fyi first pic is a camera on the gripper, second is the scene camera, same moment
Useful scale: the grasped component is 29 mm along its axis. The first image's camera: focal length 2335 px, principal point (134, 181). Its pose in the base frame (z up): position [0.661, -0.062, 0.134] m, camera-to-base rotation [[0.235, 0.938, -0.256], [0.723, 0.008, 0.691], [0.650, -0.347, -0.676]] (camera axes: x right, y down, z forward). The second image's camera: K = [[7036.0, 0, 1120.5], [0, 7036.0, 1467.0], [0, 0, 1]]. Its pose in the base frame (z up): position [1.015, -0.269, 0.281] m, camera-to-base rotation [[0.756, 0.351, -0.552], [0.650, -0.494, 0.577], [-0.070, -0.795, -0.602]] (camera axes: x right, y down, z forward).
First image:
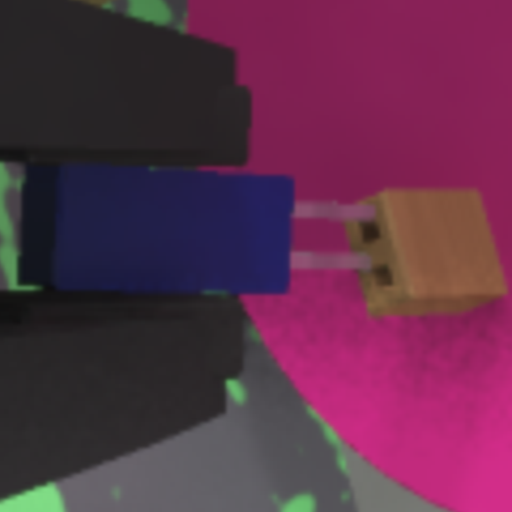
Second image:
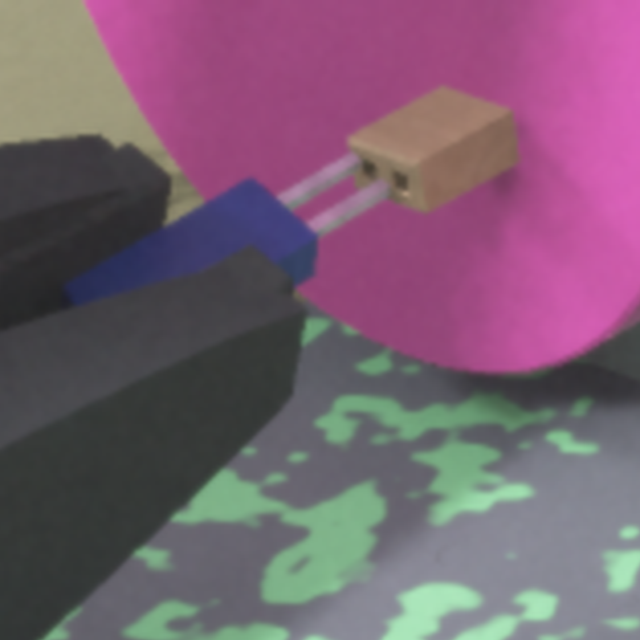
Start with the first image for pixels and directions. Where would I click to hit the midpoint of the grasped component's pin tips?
(367, 237)
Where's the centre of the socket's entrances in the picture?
(374, 253)
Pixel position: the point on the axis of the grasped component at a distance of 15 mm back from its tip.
(205, 231)
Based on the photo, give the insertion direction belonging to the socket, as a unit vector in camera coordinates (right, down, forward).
[0.72, 0.01, 0.69]
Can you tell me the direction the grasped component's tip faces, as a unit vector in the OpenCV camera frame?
[0.79, 0.04, 0.61]
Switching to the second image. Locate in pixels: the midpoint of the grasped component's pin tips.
(370, 173)
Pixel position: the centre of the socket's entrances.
(383, 177)
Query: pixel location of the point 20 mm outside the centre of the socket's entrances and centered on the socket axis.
(200, 277)
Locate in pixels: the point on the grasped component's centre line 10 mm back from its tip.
(275, 230)
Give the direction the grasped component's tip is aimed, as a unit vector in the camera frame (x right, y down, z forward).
[0.69, -0.53, 0.49]
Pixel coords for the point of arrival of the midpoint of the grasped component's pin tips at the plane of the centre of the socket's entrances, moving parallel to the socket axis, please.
(373, 172)
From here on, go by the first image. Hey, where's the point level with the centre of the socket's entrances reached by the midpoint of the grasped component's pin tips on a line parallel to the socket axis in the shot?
(370, 237)
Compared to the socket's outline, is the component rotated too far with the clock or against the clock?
with
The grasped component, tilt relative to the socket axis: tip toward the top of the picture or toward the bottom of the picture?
down
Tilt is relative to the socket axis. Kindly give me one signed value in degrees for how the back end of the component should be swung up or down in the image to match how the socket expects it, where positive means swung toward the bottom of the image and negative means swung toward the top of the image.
+2°
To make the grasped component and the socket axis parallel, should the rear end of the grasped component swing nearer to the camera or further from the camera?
nearer
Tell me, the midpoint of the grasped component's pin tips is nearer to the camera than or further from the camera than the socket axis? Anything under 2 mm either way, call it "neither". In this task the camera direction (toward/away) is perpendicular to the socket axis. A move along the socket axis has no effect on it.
neither
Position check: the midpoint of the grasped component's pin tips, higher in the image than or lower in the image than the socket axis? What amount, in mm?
1 mm higher
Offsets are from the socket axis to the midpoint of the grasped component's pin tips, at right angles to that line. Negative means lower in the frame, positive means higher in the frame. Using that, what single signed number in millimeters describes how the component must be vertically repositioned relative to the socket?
-1 mm
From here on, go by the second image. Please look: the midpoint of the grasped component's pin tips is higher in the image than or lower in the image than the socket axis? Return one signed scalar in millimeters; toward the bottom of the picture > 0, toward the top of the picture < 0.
-1
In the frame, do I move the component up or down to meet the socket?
down
